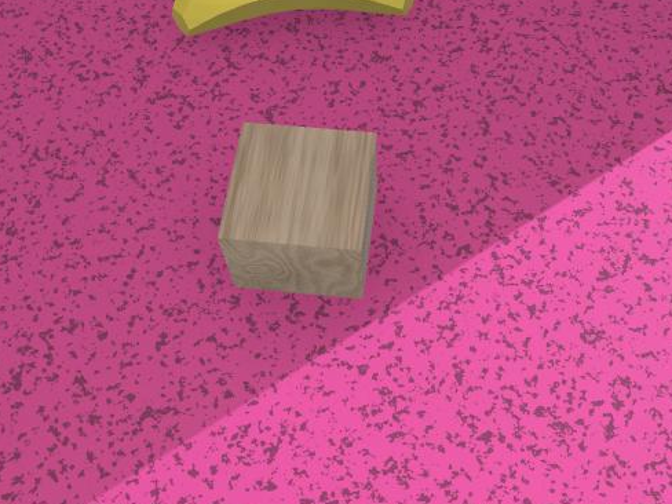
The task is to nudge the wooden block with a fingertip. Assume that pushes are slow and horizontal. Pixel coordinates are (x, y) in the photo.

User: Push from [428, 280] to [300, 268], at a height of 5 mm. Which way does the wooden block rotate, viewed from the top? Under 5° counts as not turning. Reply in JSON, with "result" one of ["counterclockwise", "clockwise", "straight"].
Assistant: {"result": "clockwise"}

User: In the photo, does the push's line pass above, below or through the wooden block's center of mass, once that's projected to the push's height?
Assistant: Below it

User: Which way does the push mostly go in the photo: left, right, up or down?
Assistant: left
